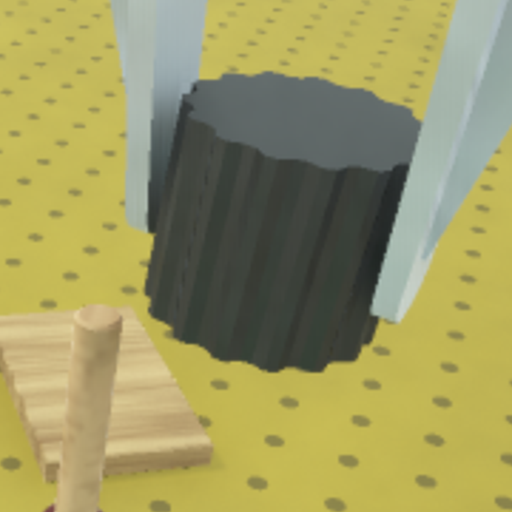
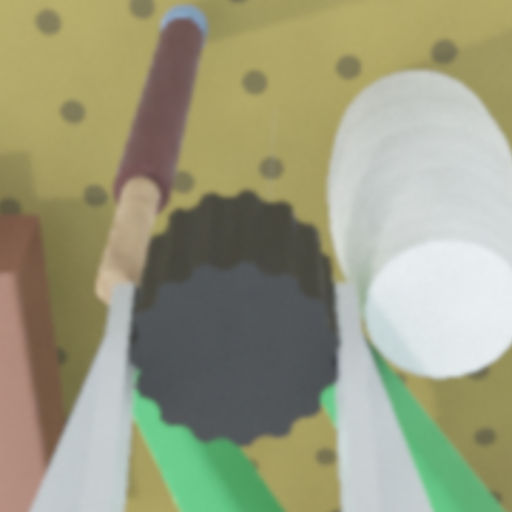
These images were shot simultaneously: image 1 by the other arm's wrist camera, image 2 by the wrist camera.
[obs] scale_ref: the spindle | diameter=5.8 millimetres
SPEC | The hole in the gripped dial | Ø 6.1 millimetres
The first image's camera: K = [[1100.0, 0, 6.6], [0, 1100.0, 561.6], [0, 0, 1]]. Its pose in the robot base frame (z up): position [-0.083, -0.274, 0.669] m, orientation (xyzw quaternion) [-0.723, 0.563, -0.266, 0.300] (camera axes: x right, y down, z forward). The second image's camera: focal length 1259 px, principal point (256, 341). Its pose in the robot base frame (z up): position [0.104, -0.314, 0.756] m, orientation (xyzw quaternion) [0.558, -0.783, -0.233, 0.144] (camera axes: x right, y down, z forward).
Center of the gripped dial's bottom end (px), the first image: (257, 310)
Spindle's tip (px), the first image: (99, 314)
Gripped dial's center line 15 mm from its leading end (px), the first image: (293, 180)
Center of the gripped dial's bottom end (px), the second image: (237, 277)
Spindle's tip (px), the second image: (116, 289)
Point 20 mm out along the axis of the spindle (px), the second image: (95, 366)
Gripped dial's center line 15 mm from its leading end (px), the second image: (235, 332)
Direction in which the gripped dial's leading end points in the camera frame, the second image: [0.00, -0.49, 0.87]
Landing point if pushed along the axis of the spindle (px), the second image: (238, 262)
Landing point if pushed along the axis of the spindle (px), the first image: (249, 345)

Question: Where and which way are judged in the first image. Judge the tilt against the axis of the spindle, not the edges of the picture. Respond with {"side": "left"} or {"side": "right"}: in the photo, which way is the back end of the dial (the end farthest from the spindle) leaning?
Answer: {"side": "right"}

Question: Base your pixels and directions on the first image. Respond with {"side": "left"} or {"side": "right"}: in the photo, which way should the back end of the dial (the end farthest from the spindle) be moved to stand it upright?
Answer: {"side": "left"}

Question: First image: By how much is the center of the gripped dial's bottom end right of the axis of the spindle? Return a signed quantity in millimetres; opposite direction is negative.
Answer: +17.7

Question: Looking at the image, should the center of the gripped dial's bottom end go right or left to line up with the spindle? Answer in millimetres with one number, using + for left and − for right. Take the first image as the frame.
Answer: +17.7

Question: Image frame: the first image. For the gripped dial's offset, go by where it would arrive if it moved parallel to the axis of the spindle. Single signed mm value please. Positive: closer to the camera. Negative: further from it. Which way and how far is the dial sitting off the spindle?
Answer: 2.0

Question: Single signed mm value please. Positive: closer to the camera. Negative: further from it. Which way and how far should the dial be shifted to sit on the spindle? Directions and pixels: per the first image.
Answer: -2.0
